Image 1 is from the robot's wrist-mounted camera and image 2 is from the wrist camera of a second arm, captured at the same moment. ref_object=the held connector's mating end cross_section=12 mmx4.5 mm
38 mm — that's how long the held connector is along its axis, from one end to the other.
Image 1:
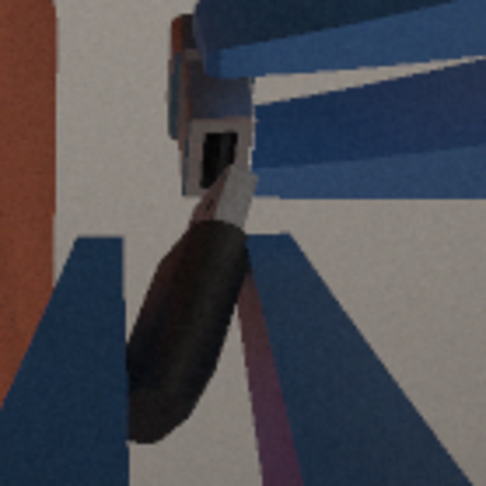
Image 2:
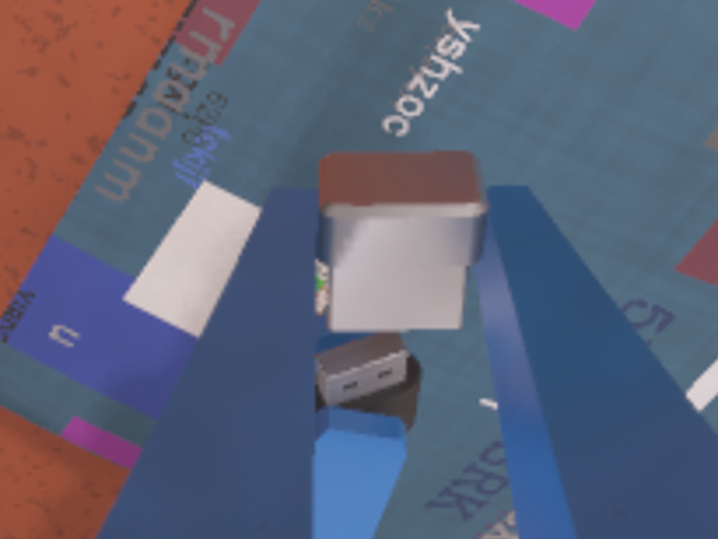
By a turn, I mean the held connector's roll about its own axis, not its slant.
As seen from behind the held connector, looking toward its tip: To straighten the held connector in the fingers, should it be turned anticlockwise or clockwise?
anticlockwise

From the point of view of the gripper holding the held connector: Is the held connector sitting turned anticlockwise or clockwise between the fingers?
clockwise

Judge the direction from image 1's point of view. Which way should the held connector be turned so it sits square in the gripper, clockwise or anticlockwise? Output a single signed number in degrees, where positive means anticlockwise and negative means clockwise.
21

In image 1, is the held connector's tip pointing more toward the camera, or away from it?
away
